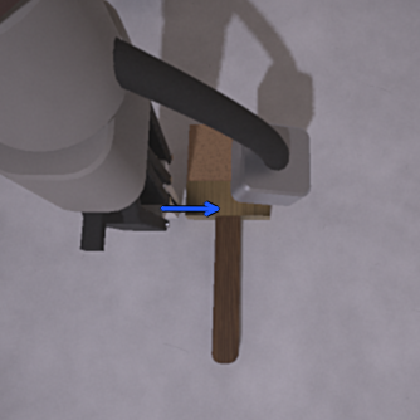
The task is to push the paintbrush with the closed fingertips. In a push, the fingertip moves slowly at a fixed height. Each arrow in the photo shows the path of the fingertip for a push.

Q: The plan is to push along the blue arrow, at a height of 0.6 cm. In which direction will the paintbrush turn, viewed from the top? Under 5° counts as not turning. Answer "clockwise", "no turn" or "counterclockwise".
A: no turn
